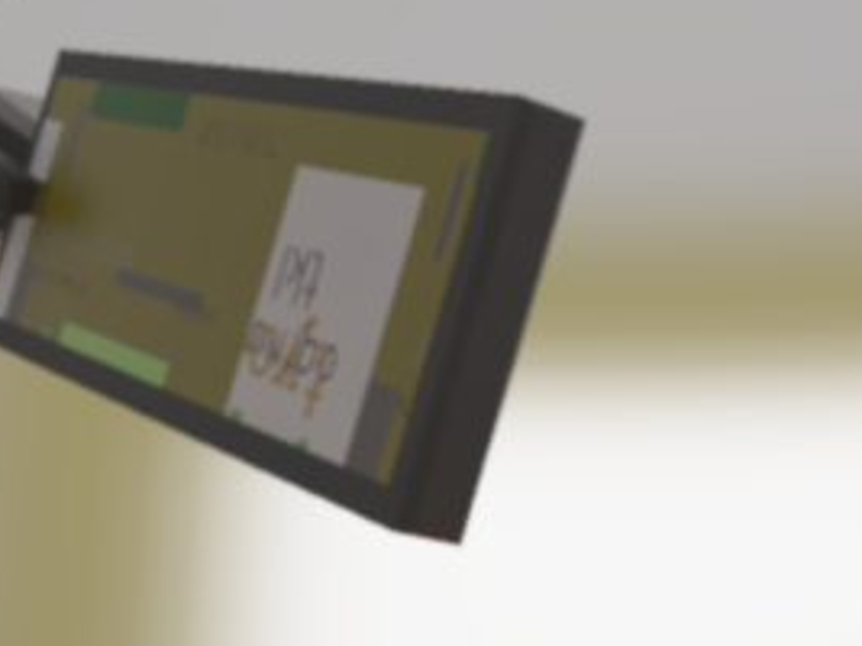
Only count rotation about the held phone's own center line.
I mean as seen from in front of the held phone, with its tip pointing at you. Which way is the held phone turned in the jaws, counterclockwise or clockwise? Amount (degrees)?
4 deg clockwise

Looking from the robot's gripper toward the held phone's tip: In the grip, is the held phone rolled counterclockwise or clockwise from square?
counterclockwise
